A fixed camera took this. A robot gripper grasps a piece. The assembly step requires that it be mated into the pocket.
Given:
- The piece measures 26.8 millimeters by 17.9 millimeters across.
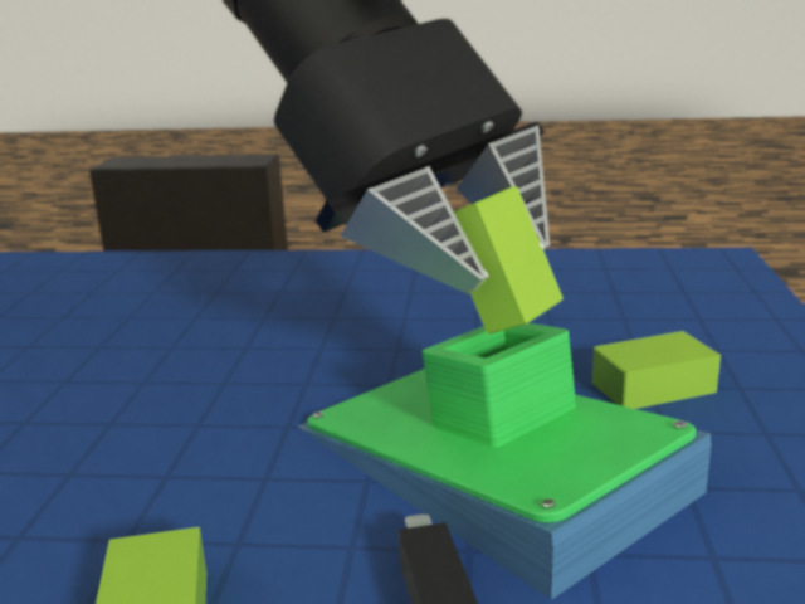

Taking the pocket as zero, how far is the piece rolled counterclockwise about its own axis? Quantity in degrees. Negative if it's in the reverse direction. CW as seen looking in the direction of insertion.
12
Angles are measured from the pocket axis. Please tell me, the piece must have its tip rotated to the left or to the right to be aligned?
To the left.
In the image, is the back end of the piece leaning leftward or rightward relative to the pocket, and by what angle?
Leftward, 16°
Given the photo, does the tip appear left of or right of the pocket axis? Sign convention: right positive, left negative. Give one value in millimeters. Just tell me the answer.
12.3
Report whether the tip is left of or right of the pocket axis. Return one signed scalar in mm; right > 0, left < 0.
12.3
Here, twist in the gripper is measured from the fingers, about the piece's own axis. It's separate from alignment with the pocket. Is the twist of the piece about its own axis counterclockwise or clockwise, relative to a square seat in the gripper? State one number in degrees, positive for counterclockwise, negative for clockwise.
12
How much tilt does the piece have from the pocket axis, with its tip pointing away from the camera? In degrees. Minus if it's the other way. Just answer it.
-8
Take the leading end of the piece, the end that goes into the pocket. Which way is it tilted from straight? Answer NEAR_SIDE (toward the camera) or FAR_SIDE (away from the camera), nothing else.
NEAR_SIDE
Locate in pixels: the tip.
(526, 317)
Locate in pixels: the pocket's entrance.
(495, 340)
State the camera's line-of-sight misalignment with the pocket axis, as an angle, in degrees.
72°
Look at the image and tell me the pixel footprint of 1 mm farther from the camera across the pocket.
0.8
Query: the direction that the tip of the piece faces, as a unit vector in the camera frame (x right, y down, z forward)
[0.39, 0.92, 0.08]
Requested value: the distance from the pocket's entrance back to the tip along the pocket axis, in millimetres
7.6 mm
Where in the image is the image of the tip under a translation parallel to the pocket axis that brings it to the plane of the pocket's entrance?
(528, 336)
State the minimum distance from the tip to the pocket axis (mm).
12.3 mm
